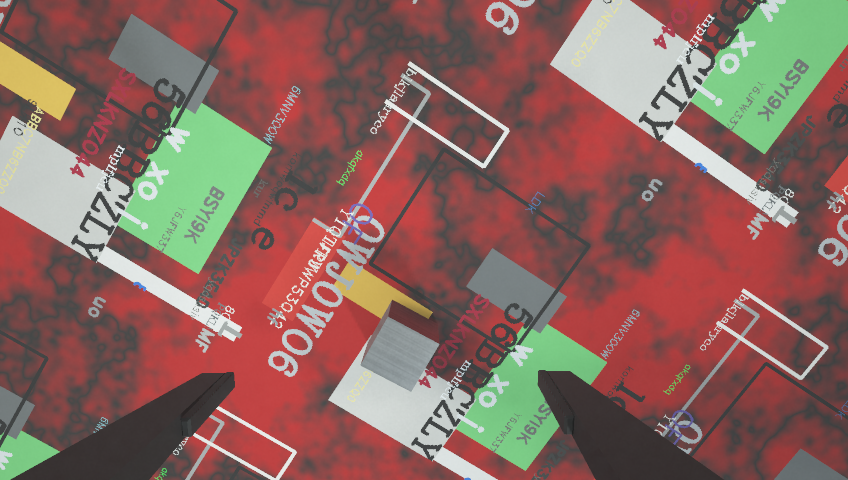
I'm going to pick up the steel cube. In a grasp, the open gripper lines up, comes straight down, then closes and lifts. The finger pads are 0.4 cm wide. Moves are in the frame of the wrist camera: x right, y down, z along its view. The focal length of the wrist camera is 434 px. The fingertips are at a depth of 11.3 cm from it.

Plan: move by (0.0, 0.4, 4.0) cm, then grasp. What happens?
It's held firmly, and lifts cleanly.

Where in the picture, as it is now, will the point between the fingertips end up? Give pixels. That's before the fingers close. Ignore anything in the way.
(396, 352)

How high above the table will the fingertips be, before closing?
1.6 cm
